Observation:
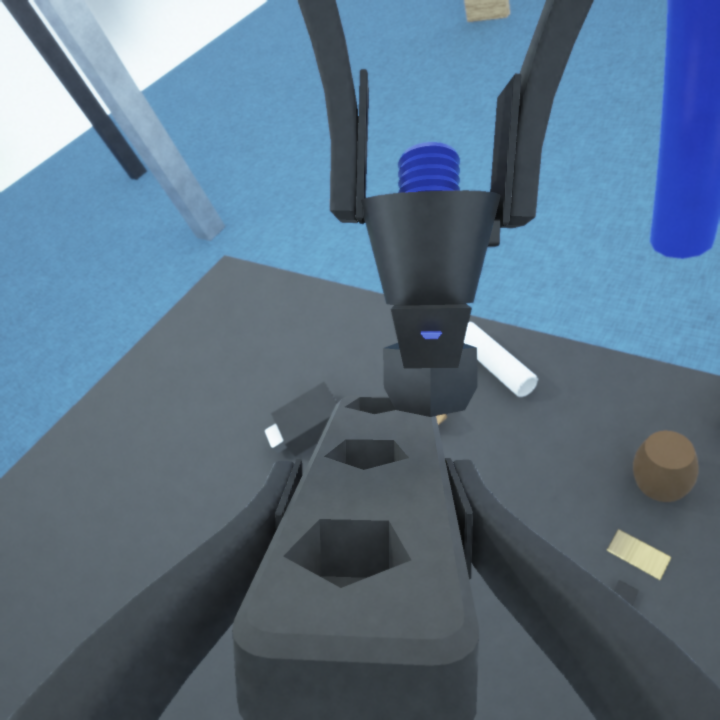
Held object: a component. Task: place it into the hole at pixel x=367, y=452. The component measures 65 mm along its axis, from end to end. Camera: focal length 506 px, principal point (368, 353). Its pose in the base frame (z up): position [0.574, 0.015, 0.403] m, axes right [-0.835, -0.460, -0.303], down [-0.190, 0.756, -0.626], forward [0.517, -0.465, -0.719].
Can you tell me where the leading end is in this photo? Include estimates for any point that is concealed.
(429, 407)

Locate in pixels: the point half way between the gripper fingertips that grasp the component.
(429, 224)

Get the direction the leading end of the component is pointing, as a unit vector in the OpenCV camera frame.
[0.02, 0.99, 0.15]

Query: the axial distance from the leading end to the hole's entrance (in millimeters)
17.0 mm

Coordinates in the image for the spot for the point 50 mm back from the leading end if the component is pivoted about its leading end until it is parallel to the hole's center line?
(432, 221)

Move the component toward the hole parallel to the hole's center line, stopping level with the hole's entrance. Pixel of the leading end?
(429, 464)

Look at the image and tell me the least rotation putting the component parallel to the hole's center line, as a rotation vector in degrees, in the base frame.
[-1, -1, -1]

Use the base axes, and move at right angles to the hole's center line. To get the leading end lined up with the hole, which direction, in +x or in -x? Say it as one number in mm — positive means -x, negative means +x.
-20.3

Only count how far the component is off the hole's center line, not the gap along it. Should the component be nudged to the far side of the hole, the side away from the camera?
Yes

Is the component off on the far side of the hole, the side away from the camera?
No

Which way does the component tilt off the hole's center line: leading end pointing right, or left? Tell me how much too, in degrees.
right, 1°

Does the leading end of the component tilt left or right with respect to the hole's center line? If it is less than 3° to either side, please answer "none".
none

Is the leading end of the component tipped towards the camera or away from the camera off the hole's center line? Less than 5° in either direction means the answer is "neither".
neither

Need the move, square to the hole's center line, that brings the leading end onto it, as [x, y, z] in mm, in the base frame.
[20.3, 2.1, -0.9]

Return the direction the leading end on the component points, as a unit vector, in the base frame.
[-0.13, 0.66, -0.74]
